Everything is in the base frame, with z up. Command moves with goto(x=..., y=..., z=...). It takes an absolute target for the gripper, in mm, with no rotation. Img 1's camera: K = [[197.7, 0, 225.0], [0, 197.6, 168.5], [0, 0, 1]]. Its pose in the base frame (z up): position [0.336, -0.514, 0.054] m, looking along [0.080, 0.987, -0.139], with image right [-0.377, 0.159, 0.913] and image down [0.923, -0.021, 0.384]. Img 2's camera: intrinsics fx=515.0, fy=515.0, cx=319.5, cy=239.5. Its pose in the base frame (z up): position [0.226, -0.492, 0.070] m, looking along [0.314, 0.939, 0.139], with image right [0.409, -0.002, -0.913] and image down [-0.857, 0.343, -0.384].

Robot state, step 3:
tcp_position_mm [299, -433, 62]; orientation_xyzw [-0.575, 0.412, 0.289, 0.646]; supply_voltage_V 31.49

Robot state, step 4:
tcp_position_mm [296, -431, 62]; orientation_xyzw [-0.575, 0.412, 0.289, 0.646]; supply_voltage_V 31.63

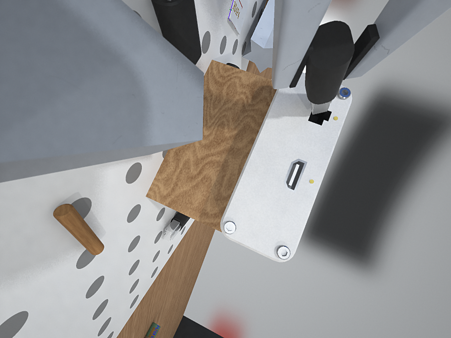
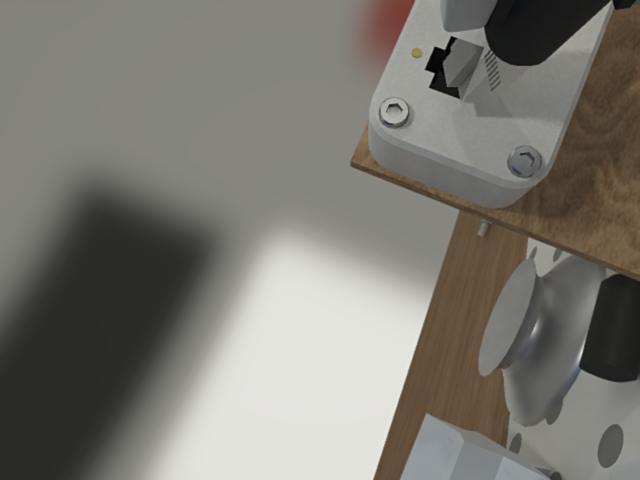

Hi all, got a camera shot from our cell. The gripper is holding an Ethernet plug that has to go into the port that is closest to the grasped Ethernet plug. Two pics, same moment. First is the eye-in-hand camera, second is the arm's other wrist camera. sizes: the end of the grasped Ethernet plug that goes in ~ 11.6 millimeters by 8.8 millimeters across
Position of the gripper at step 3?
[299, -433, 62]

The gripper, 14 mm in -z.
goto(x=296, y=-431, z=48)

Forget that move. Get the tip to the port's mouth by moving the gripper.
goto(x=299, y=-428, z=65)
